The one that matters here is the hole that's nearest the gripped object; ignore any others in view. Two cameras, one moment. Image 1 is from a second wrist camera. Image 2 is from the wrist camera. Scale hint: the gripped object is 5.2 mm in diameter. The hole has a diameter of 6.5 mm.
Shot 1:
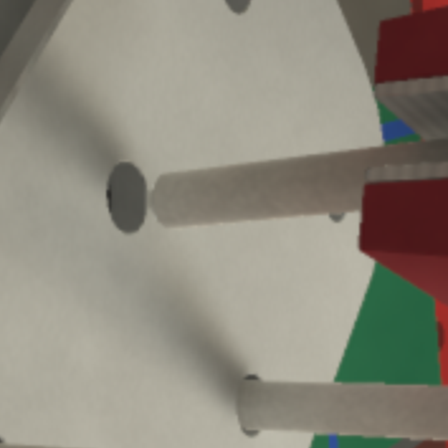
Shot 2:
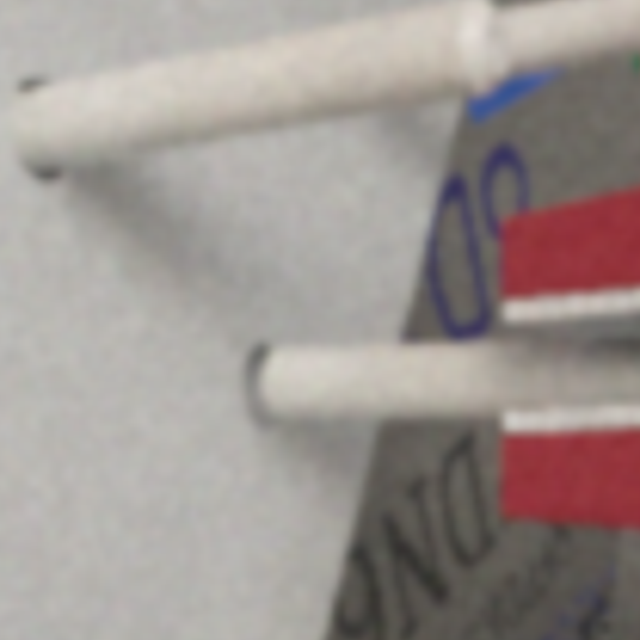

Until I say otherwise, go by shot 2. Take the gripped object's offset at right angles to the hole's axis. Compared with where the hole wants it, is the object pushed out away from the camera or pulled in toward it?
Pulled in

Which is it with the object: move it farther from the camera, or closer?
Move it farther from the camera, 2.4 mm.

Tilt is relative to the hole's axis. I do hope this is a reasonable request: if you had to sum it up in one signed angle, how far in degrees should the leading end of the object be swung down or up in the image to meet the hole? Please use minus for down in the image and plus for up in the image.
-3°
